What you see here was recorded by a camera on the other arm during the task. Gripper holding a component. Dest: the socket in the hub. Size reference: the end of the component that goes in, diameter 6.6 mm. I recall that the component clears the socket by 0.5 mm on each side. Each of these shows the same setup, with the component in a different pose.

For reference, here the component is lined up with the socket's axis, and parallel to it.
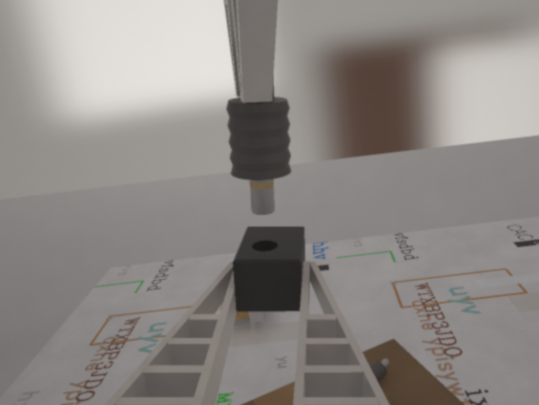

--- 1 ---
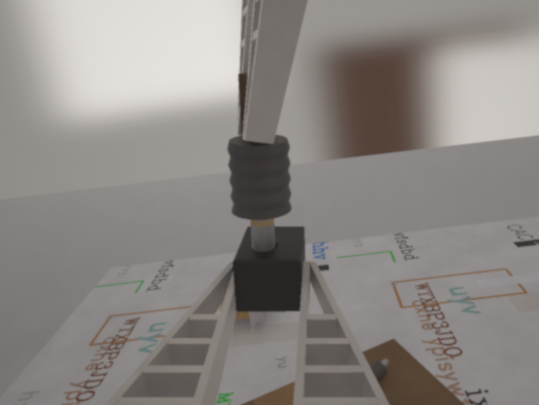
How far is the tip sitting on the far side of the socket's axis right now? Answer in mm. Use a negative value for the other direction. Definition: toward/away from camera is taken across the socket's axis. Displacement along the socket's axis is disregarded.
-2
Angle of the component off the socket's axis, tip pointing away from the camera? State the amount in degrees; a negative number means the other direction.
0
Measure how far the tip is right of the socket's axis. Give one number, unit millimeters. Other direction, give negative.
0
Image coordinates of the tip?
(263,246)
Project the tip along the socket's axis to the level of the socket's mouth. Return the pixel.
(263,249)

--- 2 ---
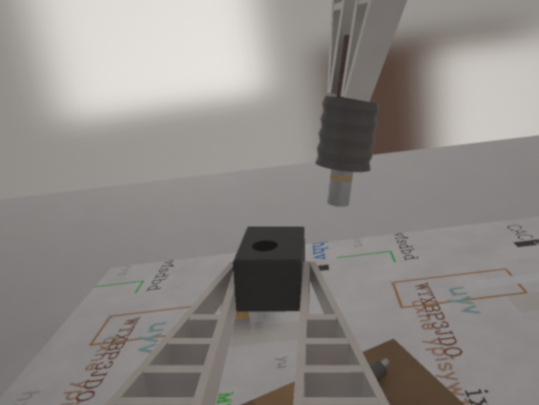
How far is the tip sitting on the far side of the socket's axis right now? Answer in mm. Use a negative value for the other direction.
7
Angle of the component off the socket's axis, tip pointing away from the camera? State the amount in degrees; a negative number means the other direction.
-5
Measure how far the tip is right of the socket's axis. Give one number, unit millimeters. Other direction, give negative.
22
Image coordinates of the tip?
(337,203)
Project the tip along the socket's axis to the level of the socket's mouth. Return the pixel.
(337,234)

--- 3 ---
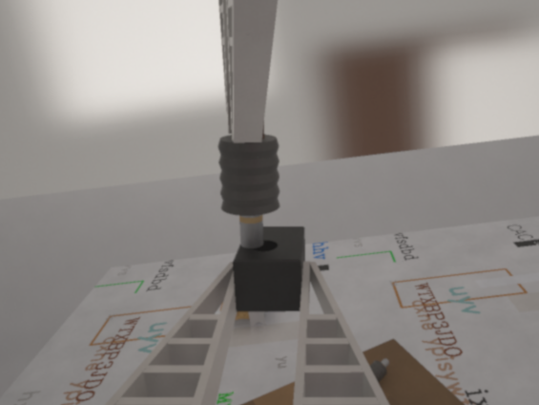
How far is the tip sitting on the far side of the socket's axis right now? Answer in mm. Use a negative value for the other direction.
1
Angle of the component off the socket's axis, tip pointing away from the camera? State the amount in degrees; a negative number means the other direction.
-2
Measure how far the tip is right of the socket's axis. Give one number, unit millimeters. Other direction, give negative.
-4
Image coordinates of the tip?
(252,244)
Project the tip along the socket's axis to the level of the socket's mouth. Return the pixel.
(252,244)

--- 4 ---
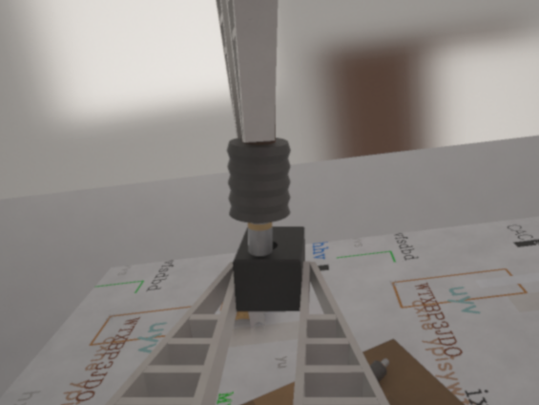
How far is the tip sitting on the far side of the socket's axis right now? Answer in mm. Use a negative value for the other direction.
-5
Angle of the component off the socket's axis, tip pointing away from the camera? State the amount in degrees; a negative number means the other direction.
-1
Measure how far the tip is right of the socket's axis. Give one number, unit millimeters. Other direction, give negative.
-1
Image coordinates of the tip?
(260,251)
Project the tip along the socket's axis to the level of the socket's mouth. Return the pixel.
(260,253)

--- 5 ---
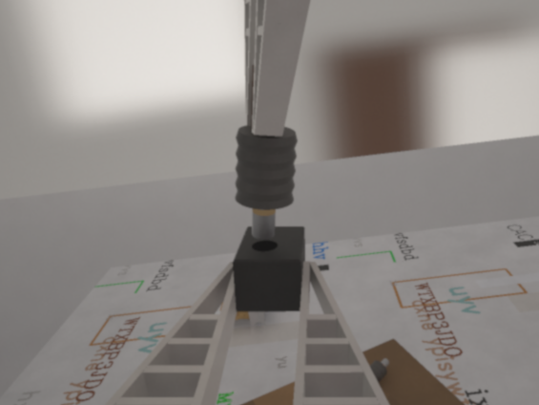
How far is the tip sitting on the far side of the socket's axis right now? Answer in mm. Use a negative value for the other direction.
2
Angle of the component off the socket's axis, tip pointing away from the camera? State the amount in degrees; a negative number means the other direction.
3
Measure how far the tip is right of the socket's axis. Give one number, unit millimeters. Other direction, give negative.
0
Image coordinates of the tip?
(263,234)
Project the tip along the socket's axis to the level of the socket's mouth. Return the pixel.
(263,242)

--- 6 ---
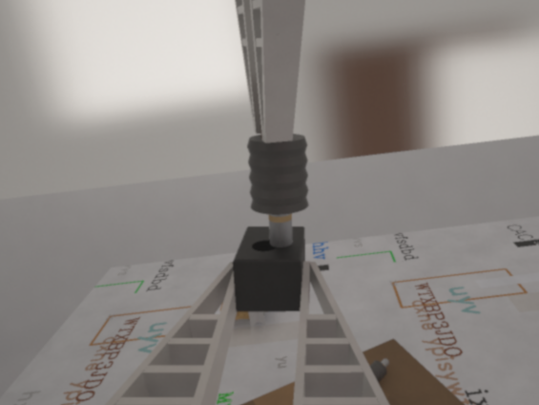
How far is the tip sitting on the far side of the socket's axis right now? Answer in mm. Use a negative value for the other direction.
1
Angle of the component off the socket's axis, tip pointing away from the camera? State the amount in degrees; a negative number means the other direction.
-2
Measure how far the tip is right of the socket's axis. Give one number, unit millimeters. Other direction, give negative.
5
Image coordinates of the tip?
(281,243)
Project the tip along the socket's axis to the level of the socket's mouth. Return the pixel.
(281,244)

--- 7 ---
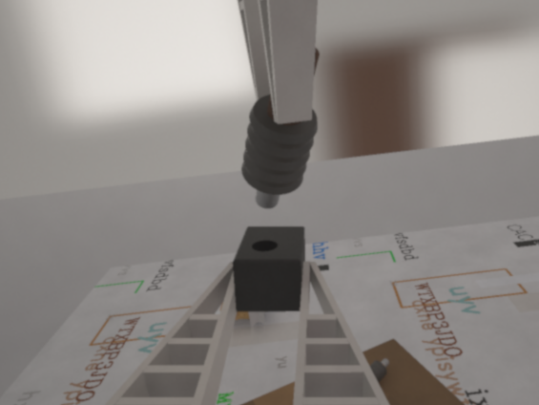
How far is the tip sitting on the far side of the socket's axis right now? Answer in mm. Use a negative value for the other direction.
1
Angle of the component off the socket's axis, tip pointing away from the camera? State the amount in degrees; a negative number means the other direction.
29
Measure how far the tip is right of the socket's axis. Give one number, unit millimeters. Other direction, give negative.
1
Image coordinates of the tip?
(266,200)
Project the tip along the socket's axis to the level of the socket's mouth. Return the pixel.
(268,243)
